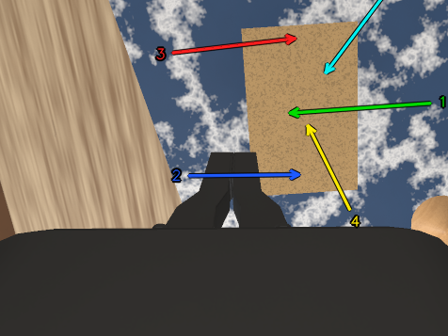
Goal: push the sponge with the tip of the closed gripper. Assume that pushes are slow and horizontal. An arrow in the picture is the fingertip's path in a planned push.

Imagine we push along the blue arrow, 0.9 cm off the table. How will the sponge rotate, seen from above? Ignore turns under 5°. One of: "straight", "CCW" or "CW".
CCW

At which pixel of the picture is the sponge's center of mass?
(299, 110)

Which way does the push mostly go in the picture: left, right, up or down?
right

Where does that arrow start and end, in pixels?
From (189, 175) to (298, 174)
